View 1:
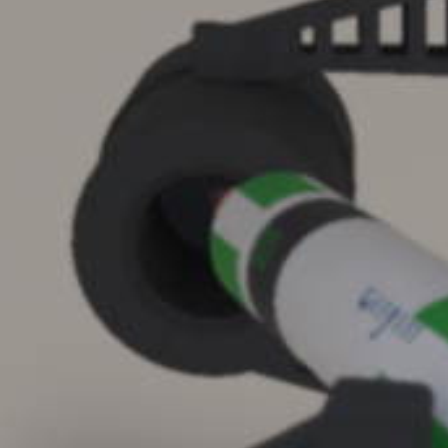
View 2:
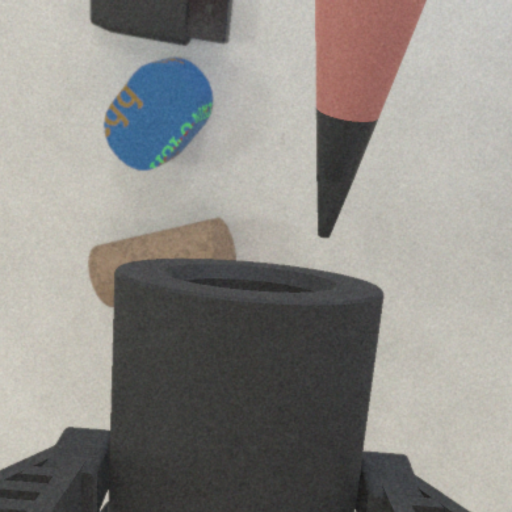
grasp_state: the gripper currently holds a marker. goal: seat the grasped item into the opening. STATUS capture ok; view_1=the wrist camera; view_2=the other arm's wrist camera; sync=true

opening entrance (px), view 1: (209, 251)
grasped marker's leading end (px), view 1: (217, 194)
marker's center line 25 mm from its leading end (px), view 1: (263, 229)
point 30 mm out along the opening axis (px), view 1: (191, 313)
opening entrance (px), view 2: (250, 277)
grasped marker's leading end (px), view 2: (323, 235)
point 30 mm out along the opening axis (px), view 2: (269, 45)
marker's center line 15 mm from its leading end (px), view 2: (345, 124)
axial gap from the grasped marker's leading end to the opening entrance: 6.7 mm
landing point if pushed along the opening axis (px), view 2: (318, 284)
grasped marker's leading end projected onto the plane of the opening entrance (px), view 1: (221, 183)
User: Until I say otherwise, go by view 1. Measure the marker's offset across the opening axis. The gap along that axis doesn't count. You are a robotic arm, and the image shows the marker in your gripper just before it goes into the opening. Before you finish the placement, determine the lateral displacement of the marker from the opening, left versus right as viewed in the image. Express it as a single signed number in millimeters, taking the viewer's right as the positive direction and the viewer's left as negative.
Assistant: +2.4 mm
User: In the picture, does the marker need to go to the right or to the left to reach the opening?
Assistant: It needs to go to the left.
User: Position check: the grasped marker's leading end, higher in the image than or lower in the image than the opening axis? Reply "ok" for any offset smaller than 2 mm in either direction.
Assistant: higher
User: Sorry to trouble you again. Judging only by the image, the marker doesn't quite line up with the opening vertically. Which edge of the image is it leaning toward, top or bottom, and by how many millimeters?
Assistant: Top, 9.6 mm
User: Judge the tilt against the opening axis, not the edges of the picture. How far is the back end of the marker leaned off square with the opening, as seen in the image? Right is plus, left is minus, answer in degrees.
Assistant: 17°
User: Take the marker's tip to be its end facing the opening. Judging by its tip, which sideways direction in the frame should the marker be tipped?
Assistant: Right
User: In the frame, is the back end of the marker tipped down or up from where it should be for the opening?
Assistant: up
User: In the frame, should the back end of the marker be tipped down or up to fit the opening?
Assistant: down
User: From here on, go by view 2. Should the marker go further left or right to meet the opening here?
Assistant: left
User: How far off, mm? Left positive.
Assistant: -9.7 mm
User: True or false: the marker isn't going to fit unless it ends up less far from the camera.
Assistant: False
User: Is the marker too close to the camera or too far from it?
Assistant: Too close
